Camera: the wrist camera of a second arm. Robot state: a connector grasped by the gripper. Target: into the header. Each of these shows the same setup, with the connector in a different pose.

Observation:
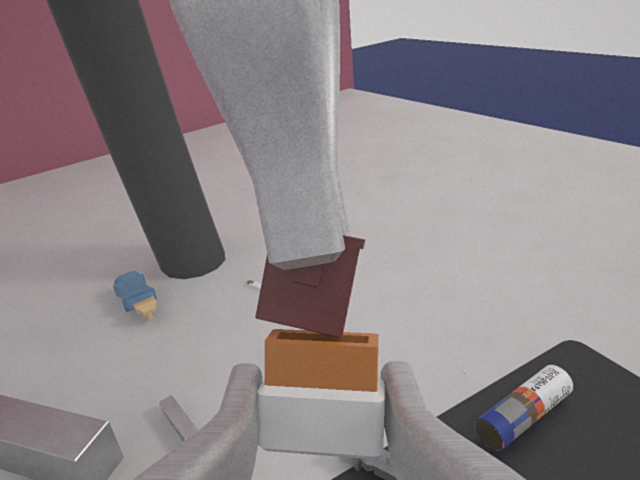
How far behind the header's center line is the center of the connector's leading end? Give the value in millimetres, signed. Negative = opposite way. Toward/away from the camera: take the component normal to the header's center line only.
2
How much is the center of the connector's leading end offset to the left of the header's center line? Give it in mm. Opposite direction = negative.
5
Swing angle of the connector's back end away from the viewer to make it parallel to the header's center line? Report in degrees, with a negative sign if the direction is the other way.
-4

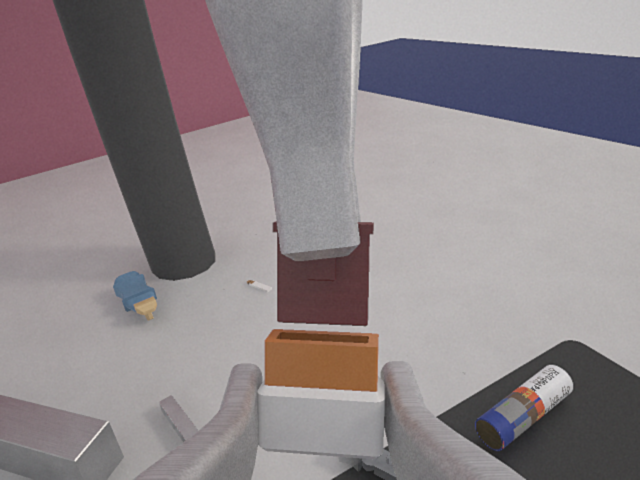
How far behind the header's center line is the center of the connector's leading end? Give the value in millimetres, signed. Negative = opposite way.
0
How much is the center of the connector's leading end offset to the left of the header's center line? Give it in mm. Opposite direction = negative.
0
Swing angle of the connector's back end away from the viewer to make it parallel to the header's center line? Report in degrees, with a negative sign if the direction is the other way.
0

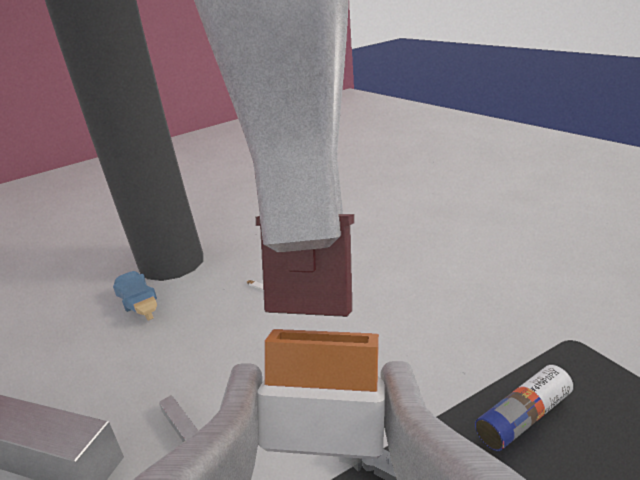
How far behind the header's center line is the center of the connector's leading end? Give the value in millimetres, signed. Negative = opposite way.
3
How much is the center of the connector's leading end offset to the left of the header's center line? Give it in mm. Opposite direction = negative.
3
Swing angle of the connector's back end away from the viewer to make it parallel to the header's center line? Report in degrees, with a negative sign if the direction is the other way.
0

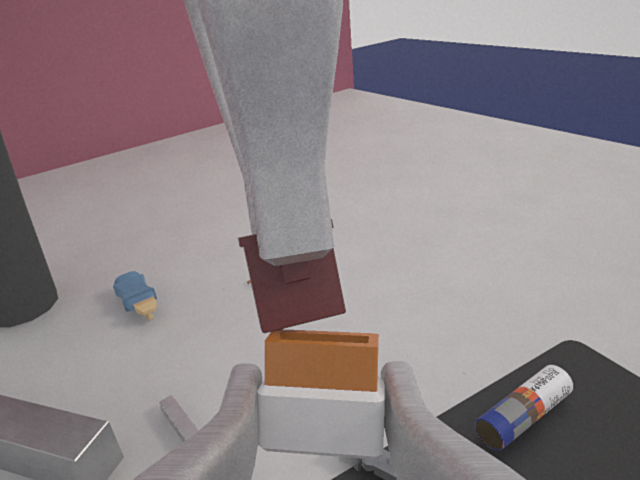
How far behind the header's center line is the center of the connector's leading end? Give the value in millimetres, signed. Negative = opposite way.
5
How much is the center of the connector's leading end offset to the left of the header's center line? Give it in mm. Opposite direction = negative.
4
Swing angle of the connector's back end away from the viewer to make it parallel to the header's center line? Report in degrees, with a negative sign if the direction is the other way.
-3

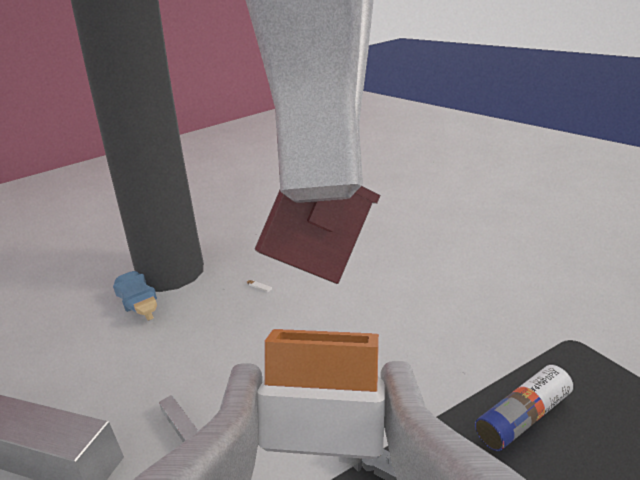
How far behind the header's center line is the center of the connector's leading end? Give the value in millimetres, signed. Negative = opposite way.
0
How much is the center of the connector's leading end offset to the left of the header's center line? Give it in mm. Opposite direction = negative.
6
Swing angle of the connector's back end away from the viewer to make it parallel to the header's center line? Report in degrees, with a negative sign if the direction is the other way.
-8

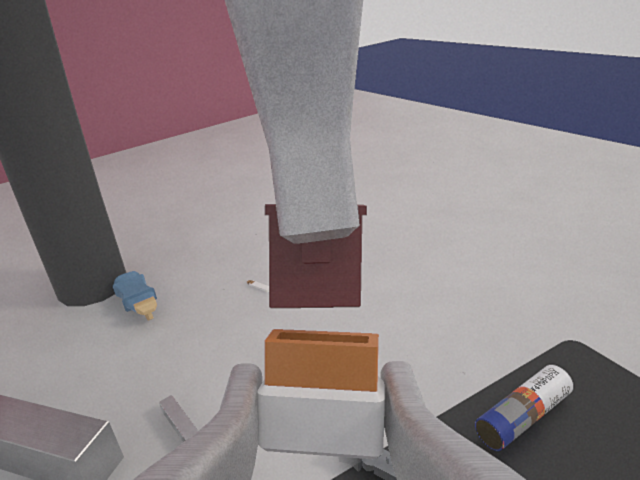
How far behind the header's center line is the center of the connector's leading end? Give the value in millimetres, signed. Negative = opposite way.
0
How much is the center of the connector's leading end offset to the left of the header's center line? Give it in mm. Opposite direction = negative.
2
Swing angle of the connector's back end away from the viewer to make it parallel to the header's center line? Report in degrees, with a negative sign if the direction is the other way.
0

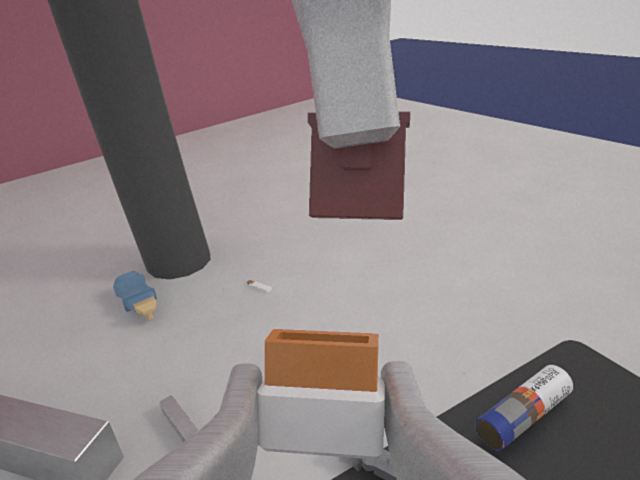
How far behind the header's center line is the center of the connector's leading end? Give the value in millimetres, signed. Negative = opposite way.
-1
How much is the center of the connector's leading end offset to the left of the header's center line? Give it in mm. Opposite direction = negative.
-7
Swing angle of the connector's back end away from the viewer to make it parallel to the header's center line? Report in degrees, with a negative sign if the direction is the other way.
-8
